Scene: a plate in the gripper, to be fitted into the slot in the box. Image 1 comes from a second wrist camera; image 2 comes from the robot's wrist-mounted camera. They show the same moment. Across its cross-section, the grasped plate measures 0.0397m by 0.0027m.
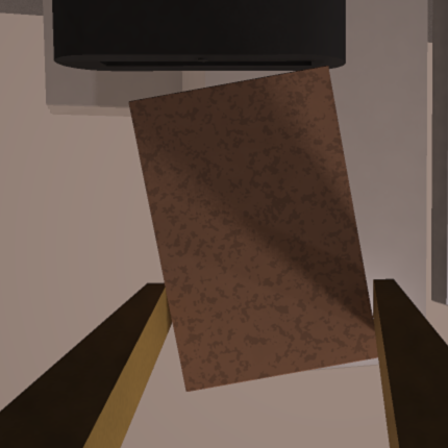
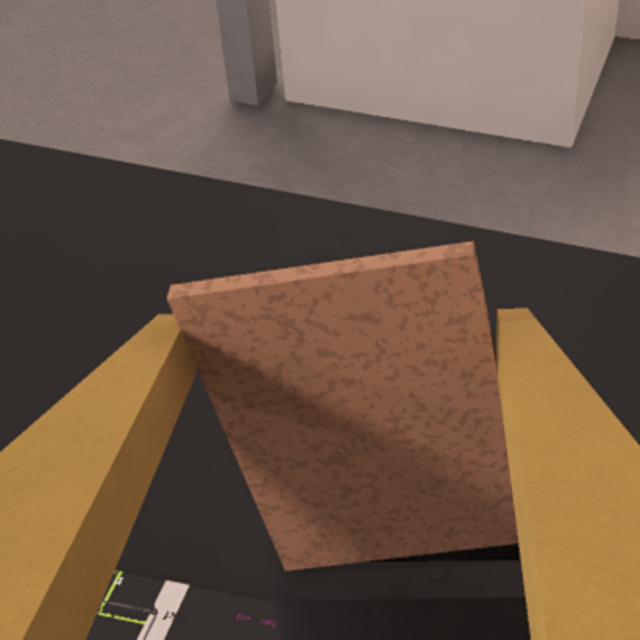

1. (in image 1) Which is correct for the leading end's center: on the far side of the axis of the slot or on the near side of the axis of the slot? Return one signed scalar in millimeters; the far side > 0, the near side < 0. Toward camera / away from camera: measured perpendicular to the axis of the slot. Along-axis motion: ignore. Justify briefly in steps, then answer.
Image 1: leading end at (229, 84), slot at (207, 63)
Image 2: leading end at (407, 550), slot at (436, 548)
Let g be the gap along the axis, d the offset away from image 1's camera, and s the offset to the right in image 1
s ≈ 4.2 mm
In image 1 it looks 3.8 mm out along the axis: 0.98 g + 0.17 d = 3.8
In image 2 it looks -0.2 mm out along the axis: 0.59 g + 0.8 d + 0.11 s = -0.2
Solving: g = 4.6 mm, d = -4.2 mm
Answer: -4.2
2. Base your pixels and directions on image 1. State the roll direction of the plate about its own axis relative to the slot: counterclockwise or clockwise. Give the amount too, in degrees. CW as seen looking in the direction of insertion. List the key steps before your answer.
Across its leading end, its midline runs from (130, 102) to (328, 66)
Matched to the slot, that would run from (130, 102) to (328, 66)
So it's rolled about 0°
Answer: 0 deg
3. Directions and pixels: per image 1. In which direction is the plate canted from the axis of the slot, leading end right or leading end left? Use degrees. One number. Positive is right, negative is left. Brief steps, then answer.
Leading end at (229, 84)
50 mm back along its center line: (275, 331)
If it were straight, that would be at (232, 335)
The difference has a component of 42.8 px right
At about 4.98 px/mm, that's 42.8 / 4.98 = 8.6 mm
Its back end leans asin(8.6 / 50) = 10° that way, so its leading end points left
Answer: -10
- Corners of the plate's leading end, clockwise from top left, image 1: (128, 101), (328, 64), (328, 67), (131, 102)
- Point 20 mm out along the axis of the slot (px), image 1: (209, 163)
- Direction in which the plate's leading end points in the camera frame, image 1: [-0.18, -0.98, -0.08]
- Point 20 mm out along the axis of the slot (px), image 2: (436, 469)
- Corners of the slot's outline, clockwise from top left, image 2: (310, 537), (561, 535), (564, 560), (308, 562)
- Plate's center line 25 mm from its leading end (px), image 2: (374, 446)
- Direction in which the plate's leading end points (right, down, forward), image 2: [0.17, 0.77, 0.62]
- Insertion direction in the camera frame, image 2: [0.00, 0.78, 0.63]
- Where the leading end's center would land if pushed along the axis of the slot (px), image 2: (407, 567)
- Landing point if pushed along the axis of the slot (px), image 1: (228, 60)
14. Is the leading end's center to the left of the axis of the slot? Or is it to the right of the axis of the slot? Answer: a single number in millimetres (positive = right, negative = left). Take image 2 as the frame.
-4.8
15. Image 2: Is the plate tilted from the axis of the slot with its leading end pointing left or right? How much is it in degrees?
10 deg right
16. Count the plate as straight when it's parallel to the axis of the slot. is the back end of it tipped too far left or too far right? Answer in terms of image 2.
left
